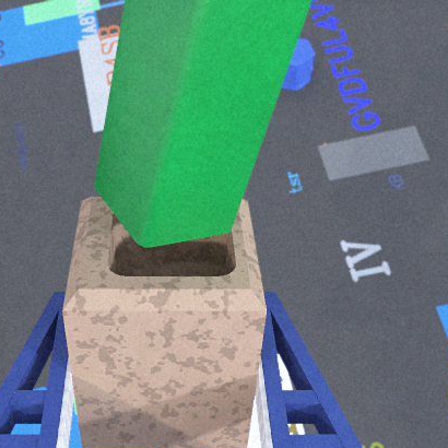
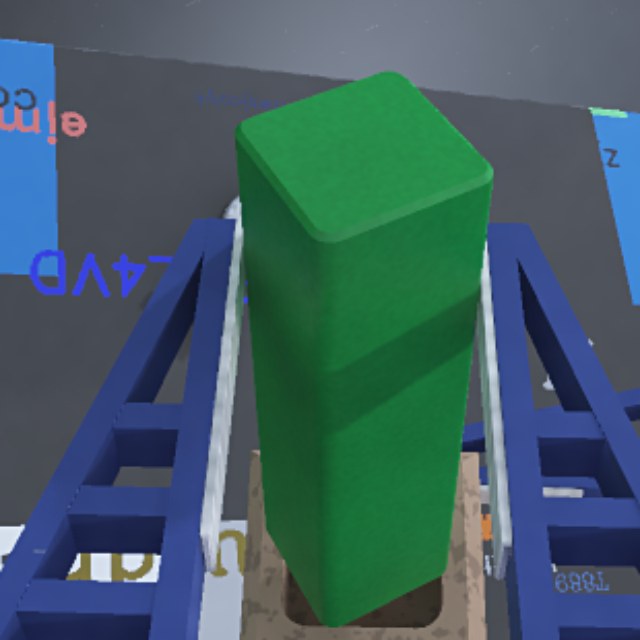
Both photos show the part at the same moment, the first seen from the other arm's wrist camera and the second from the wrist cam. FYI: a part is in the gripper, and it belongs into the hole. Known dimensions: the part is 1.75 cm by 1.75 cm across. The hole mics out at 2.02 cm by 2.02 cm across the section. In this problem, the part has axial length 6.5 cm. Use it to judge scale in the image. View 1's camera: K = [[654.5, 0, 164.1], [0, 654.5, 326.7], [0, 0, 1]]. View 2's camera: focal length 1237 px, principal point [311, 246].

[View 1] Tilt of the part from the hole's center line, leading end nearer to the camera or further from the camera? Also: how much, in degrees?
Further, 1°
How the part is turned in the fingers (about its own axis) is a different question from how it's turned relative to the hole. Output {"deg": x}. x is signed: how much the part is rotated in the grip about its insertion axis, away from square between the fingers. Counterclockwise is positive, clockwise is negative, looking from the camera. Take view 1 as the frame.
{"deg": 30}
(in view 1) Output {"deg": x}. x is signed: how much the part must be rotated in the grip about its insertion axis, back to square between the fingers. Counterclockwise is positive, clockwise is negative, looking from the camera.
{"deg": -30}
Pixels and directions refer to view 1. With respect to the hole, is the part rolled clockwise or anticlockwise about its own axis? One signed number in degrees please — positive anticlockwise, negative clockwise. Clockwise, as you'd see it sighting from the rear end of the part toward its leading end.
30
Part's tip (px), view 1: [161, 209]
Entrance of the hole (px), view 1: [171, 238]
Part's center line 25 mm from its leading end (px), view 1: [200, 57]
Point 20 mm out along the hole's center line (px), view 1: [172, 123]
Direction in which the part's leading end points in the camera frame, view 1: [-0.21, 0.70, 0.68]
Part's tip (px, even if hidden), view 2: [355, 546]
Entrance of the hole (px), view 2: [362, 547]
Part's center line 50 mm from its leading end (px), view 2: [359, 268]
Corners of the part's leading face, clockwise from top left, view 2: [266, 523], [379, 471], [446, 570], [328, 629]
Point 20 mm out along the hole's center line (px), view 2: [360, 489]
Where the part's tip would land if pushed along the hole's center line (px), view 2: [355, 559]
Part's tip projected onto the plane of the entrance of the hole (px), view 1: [161, 235]
